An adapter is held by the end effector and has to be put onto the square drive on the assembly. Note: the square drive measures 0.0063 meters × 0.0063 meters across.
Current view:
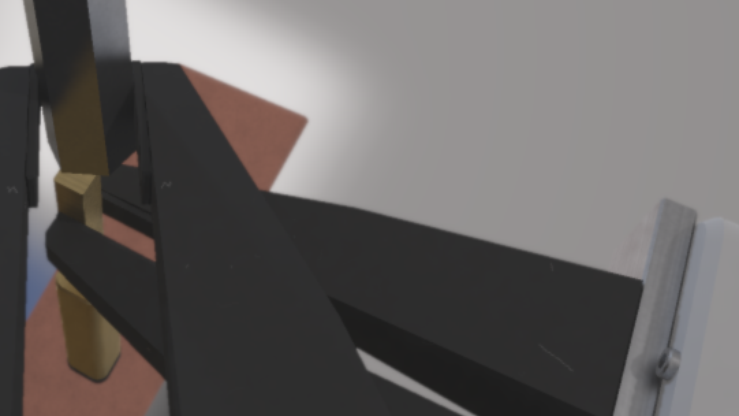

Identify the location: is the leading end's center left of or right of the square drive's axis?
right
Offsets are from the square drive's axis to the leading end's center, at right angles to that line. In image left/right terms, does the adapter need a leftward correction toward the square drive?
Yes
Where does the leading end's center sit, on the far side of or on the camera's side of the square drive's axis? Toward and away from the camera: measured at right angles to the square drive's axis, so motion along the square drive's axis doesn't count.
camera's side
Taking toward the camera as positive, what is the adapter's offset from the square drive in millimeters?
7.3 mm
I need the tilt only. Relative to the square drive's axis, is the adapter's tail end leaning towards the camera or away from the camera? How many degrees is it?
away, 14.3°
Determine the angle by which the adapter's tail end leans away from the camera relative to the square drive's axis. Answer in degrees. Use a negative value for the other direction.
14.3
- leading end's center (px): (93, 146)
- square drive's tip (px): (76, 173)
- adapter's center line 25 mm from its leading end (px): (75, 16)
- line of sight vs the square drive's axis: 31.1°
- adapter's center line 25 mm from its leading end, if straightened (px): (86, 46)
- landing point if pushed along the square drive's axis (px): (97, 208)
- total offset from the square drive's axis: 8.0 mm
